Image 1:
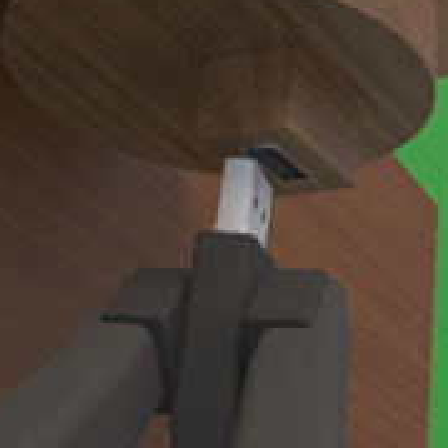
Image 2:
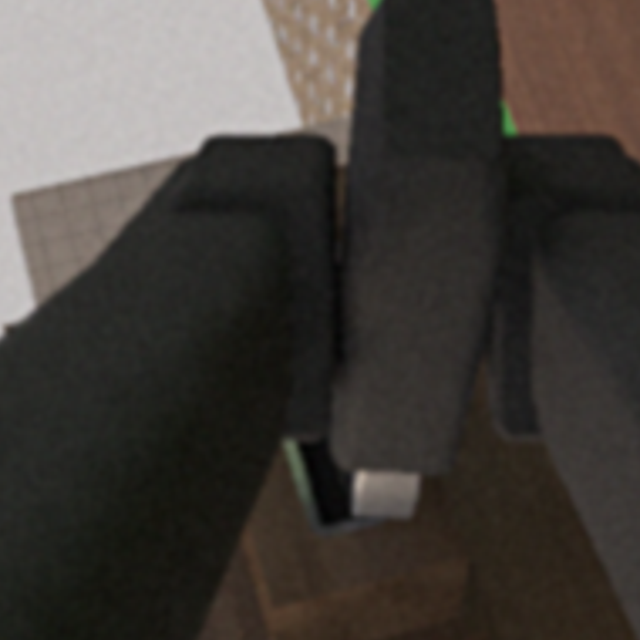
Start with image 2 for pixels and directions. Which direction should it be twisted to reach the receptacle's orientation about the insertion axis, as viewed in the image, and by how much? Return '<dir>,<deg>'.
counterclockwise,17

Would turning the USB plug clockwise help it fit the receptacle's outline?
No.

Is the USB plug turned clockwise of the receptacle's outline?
Yes.

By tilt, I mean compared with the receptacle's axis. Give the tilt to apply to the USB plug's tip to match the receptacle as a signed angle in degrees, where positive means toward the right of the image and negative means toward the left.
+3°

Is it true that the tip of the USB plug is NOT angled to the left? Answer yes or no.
no

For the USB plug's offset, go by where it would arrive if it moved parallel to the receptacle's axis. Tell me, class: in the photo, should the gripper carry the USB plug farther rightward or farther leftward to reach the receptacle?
It should carry it farther leftward.
